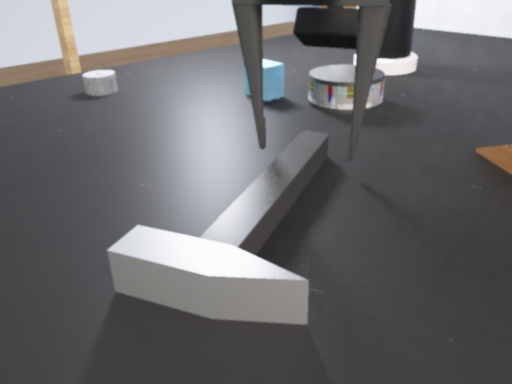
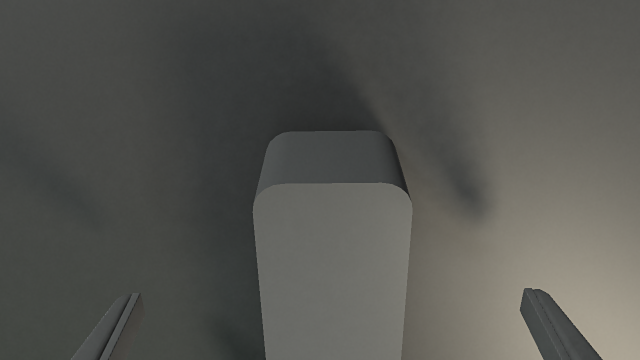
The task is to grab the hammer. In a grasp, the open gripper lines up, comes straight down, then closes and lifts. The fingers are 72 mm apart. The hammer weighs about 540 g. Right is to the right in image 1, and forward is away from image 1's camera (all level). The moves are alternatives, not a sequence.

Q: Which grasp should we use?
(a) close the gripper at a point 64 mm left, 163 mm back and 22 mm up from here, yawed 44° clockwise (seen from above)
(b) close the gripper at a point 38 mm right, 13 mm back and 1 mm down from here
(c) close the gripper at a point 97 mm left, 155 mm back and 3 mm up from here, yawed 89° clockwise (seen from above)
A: (c)

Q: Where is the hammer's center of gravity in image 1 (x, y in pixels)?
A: (204, 262)
